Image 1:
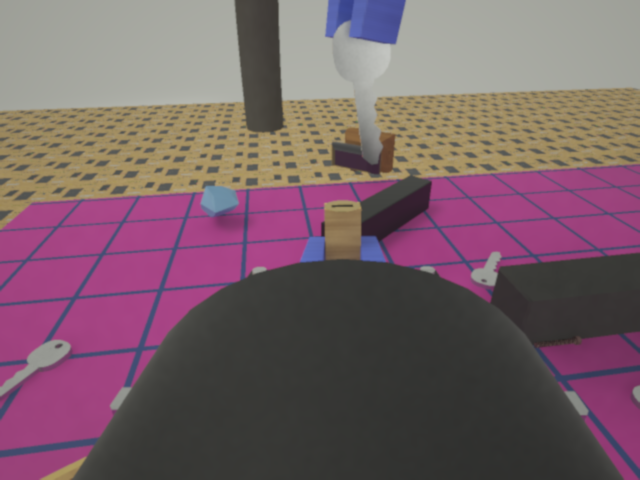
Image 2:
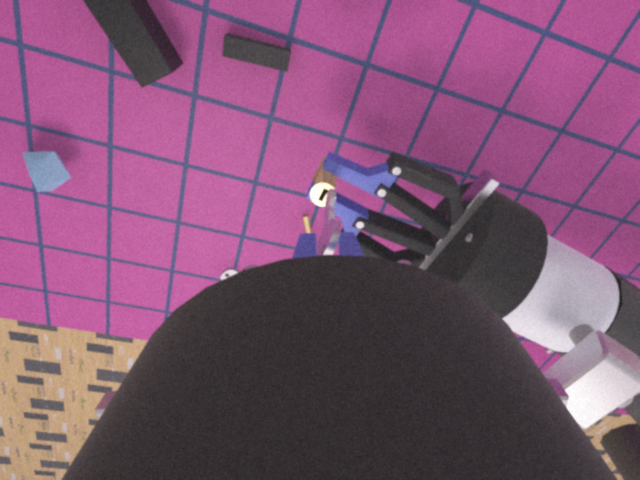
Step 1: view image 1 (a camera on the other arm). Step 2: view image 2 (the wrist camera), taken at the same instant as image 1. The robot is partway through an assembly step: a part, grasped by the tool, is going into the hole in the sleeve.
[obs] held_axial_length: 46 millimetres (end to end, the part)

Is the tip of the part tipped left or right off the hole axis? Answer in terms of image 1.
right
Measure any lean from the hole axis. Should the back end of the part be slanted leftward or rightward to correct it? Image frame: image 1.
It should be slanted rightward.
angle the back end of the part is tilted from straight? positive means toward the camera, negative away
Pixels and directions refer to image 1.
+5°
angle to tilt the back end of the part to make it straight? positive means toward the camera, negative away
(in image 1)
-5°
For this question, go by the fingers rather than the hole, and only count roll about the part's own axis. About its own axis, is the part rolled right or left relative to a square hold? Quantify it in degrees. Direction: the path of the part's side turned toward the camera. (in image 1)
26 degrees left
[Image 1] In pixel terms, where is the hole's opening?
(342, 205)
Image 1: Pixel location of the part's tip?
(374, 163)
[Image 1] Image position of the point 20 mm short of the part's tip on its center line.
(367, 106)
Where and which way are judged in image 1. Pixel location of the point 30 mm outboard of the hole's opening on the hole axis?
(341, 123)
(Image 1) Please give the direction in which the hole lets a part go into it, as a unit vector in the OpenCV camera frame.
[0.02, 0.92, 0.40]
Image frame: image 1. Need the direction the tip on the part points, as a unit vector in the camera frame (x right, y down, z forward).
[0.17, 0.87, 0.46]
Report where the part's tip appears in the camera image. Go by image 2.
(331, 190)
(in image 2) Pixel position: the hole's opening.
(323, 194)
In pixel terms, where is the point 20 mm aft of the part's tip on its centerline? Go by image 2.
(329, 215)
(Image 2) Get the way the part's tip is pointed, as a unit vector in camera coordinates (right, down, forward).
[0.05, -0.67, 0.74]
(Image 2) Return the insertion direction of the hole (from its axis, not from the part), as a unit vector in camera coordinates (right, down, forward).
[0.06, -0.54, 0.84]
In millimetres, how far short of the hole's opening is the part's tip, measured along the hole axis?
16 mm
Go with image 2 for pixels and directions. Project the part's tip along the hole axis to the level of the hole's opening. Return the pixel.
(332, 177)
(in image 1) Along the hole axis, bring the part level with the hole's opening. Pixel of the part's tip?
(373, 205)
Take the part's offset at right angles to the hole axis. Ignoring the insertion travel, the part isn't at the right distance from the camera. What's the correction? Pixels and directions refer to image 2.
Move it farther from the camera.
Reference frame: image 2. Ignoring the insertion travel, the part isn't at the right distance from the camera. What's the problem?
It's too close to the camera.
